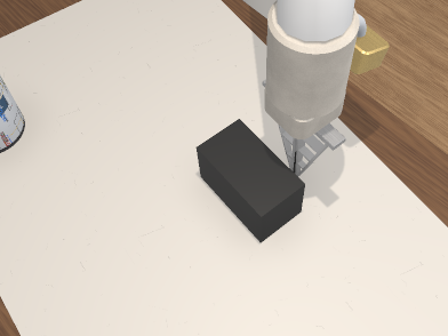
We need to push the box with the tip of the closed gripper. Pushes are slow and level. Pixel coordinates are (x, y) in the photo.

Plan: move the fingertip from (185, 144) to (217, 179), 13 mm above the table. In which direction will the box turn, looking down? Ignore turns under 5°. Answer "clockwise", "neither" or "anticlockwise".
anticlockwise
